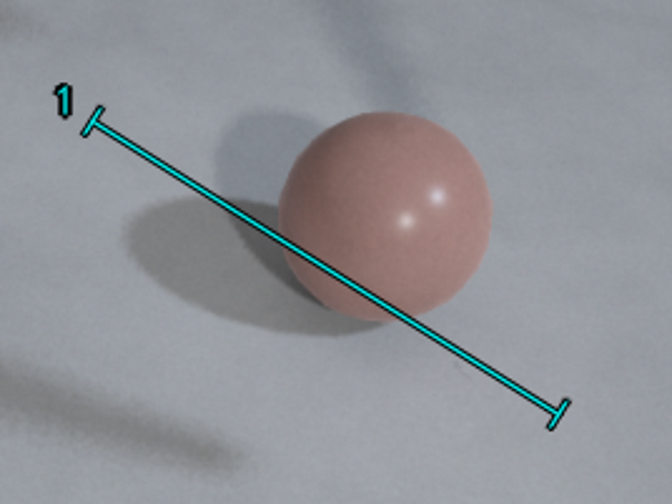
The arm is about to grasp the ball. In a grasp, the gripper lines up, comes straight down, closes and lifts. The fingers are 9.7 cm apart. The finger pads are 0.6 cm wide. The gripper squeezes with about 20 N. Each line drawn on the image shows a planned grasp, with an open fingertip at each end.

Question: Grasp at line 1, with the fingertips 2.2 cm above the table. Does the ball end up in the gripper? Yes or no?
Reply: No
